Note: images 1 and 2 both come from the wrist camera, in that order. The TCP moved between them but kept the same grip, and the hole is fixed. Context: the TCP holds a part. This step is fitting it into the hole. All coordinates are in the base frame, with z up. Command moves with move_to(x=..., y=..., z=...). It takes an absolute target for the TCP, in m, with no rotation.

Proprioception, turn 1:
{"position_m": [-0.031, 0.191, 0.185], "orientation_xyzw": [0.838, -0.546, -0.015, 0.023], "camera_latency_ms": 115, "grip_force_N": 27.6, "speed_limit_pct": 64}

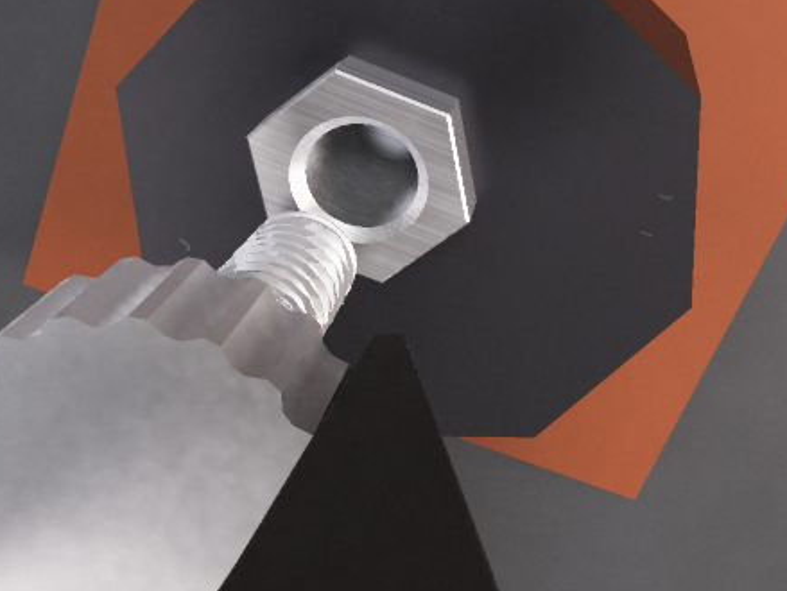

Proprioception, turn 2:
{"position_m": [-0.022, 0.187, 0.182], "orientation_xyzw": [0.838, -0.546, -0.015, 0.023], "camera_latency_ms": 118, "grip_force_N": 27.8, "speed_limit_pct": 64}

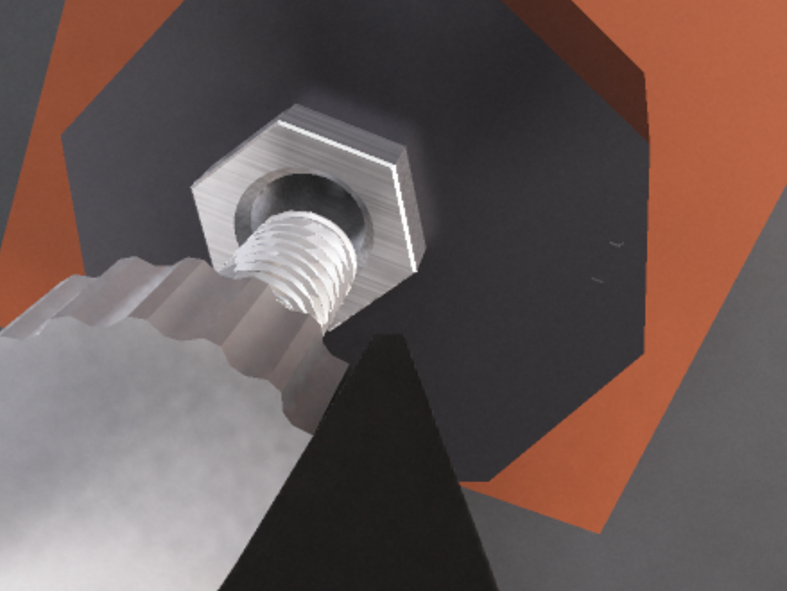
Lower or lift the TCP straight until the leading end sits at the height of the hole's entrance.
move_to(x=-0.022, y=0.187, z=0.180)
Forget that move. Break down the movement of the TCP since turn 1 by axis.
[0.009, -0.004, -0.003]
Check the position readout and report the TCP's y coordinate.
0.187
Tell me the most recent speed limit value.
64%
